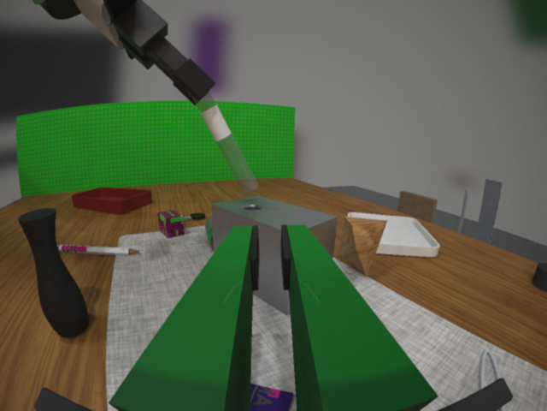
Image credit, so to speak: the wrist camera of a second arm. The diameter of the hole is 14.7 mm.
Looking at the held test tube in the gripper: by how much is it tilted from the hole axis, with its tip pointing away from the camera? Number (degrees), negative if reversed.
+14
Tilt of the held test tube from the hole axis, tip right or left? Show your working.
Tip at x=251, y=189
50 mm back along its center line: x=223, y=136
If it were straight, that would be at x=252, y=128
The difference has a component of 28.4 px left
At about 1.26 px/mm, that's 28.4 / 1.26 = 22.5 mm
Its top leans asin(22.5 / 50) = 27° that way, so its tip points right
So: right
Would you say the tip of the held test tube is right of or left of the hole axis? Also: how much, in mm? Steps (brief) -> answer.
Tip at x=251, y=189, hole at x=252, y=207
Gap along the axis ≈ 12.8 mm
Pushed straight in, it lands at x=251, y=204
Its miss has a component of 1.0 px left
Scale that way ≈ 1.21 px/mm
Offset = 1.0 / 1.21 = 0.8 mm
So: left, 0.8 mm
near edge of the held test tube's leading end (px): x=252, y=192
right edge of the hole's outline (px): x=261, y=207
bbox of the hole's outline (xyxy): [243, 204, 261, 209]
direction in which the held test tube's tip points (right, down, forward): [0.41, 0.79, 0.45]
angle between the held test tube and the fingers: 17°
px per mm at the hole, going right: 1.2
